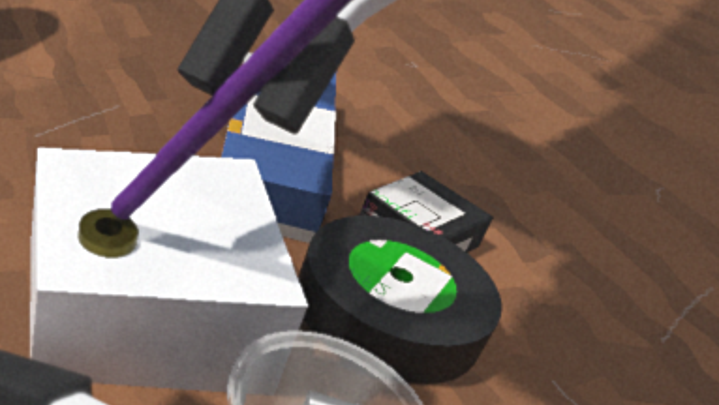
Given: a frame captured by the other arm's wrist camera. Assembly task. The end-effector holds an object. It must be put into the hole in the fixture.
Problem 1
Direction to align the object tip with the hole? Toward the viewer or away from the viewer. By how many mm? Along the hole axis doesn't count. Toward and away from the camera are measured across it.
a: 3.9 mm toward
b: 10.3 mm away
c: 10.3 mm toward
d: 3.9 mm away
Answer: a
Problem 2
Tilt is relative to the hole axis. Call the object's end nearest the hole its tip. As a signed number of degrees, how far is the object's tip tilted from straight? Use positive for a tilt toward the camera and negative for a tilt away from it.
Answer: -12.3°
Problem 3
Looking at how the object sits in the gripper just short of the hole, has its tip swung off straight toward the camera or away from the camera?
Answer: Its tip has swung 12.3° away from the camera.
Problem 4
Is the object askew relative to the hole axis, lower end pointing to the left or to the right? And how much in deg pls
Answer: left, 23.1°
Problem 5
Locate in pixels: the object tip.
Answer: x=121, y=208
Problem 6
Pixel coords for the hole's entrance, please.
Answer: x=108, y=226
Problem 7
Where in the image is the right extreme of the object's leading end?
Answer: x=132, y=213
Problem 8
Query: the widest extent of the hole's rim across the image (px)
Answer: 28 px
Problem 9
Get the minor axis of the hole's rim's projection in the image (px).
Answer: 18 px
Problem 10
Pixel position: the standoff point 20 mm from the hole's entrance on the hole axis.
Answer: x=118, y=162
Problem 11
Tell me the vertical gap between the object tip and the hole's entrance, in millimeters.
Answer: 3.1 mm
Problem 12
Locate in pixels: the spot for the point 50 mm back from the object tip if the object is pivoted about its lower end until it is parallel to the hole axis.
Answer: x=150, y=29
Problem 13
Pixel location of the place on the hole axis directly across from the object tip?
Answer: x=109, y=217
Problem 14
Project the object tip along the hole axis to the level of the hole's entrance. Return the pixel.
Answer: x=119, y=218
